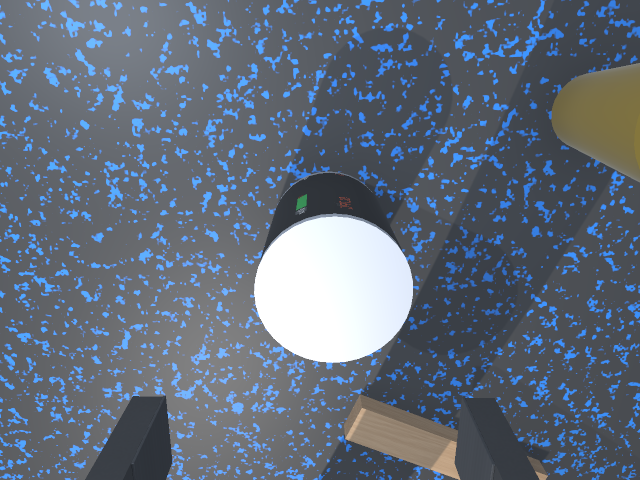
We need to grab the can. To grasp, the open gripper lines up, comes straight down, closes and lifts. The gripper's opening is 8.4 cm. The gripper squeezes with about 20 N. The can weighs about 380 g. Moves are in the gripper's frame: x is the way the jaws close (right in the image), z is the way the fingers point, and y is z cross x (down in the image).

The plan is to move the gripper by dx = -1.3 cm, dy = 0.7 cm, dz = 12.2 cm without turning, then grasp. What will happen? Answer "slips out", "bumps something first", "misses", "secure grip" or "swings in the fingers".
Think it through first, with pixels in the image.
Open fingertips: (209, 284) and (369, 285)
Their height above the table: 8.1 cm
Way in: a finger hits the can at (377, 287).
Answer: bumps something first
